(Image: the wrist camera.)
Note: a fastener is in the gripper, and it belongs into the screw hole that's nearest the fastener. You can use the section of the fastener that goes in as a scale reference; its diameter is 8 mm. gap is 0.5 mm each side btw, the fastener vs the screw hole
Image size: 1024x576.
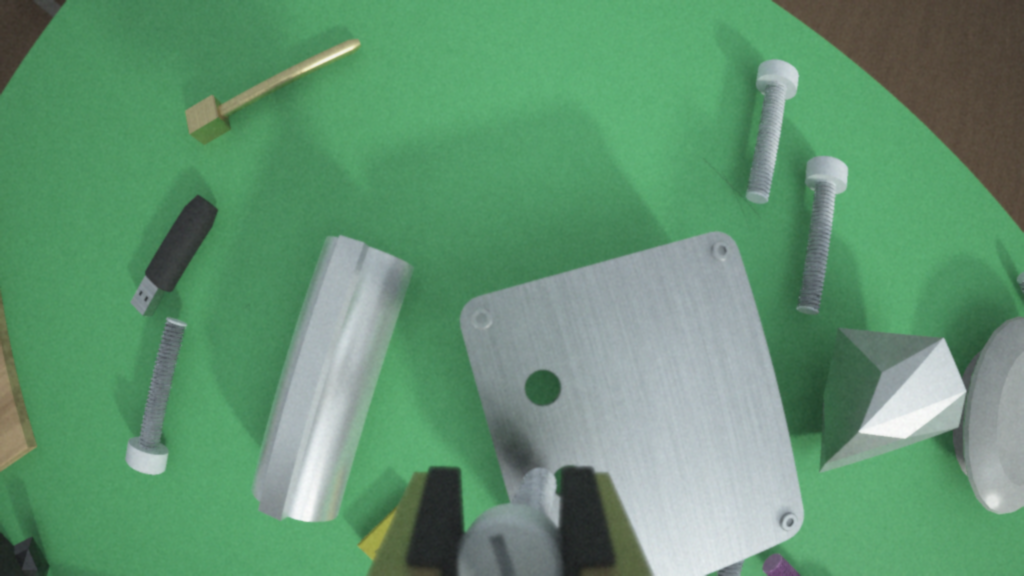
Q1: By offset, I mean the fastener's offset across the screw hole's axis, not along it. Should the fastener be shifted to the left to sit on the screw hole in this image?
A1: No

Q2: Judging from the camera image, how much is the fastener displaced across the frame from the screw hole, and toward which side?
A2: 7.5 mm toward the left

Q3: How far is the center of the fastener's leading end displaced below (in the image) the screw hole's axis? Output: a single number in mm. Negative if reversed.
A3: -0.8

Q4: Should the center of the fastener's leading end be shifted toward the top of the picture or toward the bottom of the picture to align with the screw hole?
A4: Down
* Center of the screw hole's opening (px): [569, 482]
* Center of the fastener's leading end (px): [539, 483]
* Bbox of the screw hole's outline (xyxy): [551, 464, 587, 499]
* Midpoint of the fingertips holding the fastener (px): [511, 529]
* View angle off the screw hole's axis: 15 degrees
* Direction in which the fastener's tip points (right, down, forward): [0.13, 0.13, 0.98]

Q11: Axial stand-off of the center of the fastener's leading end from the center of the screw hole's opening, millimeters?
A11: Can't tell exactly from nearly end-on: probably 2 to 16 mm. A look from the side would settle it.
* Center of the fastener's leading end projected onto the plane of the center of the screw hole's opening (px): [539, 479]
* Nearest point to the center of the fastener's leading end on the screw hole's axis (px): [571, 486]
